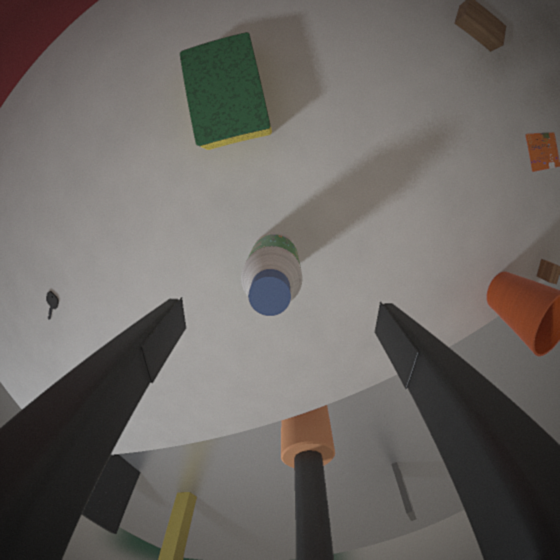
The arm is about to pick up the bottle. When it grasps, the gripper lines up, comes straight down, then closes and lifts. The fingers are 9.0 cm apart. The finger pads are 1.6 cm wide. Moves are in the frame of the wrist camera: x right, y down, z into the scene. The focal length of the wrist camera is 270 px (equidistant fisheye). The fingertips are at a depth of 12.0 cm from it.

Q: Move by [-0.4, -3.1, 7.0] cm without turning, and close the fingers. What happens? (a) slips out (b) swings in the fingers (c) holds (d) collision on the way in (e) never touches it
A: a

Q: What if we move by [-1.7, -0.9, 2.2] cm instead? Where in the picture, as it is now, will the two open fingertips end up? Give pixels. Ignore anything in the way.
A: [169, 292] and [332, 296]

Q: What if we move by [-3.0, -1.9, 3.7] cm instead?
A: [160, 274] and [306, 277]

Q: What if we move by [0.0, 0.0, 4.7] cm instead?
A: [209, 304] and [351, 307]

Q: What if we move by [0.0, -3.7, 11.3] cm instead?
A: [229, 255] and [331, 257]

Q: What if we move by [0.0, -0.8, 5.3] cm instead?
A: [211, 291] and [349, 294]

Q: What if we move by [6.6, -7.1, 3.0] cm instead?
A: [317, 184] and [448, 198]

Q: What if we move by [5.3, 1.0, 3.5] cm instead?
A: [295, 322] and [432, 321]

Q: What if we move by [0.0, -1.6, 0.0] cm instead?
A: [184, 279] and [377, 283]
